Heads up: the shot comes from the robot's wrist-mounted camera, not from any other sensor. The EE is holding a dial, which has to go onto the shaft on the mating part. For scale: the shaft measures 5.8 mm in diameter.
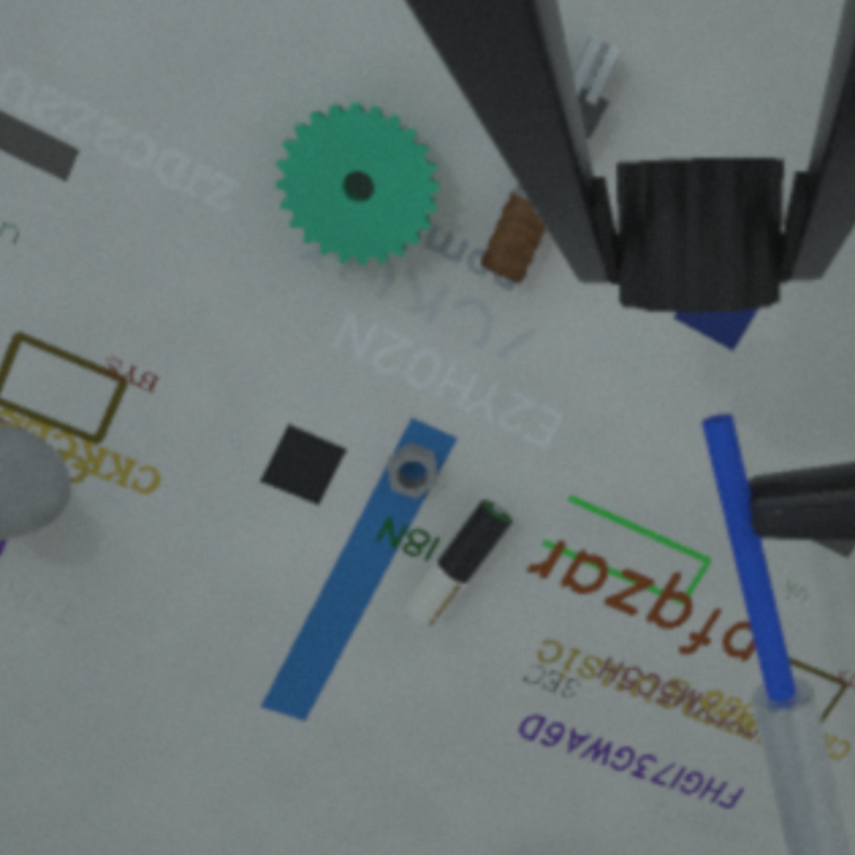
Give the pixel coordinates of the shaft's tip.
x=716, y=418
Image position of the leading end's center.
x=698, y=302
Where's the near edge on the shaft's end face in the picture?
x=717, y=422
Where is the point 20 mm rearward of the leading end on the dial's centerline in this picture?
x=699, y=183
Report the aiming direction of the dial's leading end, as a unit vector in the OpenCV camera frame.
[0.02, 0.97, 0.26]
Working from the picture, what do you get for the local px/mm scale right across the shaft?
5.6
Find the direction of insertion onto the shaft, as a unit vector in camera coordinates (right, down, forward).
[0.25, 0.94, 0.22]
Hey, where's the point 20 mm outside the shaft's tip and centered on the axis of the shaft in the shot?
x=691, y=310
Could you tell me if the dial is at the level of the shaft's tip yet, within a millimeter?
No
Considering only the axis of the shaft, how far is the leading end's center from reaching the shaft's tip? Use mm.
20.9 mm
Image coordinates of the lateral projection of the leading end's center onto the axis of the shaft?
x=690, y=305
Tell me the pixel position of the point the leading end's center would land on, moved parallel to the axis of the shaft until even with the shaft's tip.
x=724, y=415
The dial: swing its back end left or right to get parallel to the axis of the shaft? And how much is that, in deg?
Left, 13 degrees
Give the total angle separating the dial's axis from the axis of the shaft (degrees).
13 degrees
